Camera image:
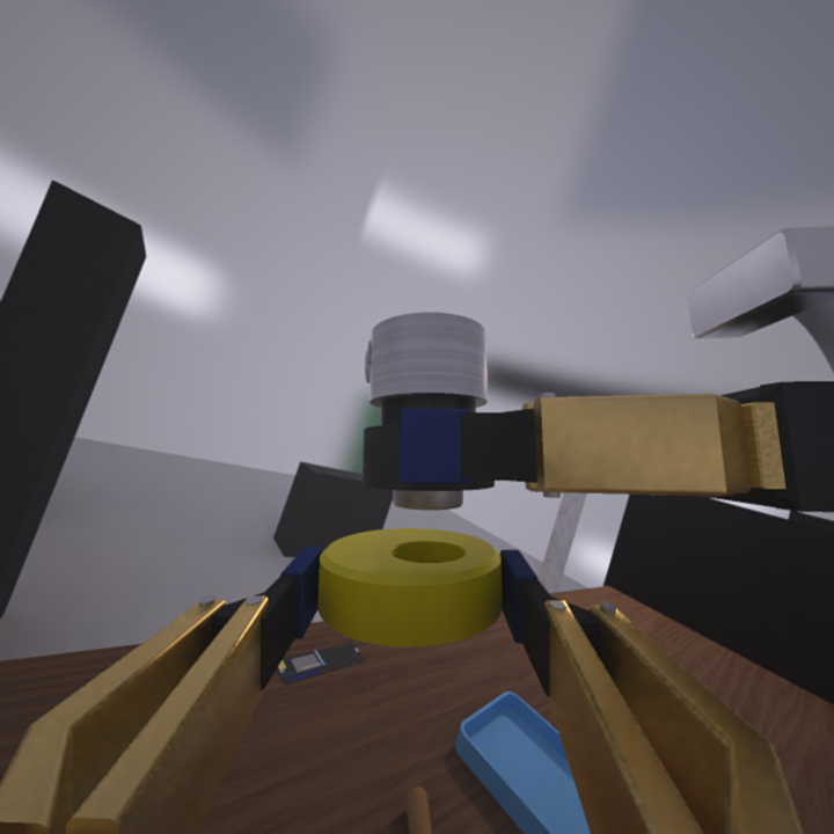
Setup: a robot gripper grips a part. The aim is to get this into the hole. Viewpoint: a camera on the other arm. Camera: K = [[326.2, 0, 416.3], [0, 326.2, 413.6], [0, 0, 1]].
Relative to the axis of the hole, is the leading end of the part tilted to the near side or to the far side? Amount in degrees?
0°

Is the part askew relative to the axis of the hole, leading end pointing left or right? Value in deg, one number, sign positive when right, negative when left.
0
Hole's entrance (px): (427, 550)
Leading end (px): (428, 504)
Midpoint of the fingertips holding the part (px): (411, 448)
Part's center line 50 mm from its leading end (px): (428, 393)
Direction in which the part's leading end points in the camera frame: [-0.01, 0.99, -0.13]
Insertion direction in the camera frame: [-0.01, 0.99, -0.13]
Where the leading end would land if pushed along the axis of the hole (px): (427, 550)
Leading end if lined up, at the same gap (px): (428, 504)
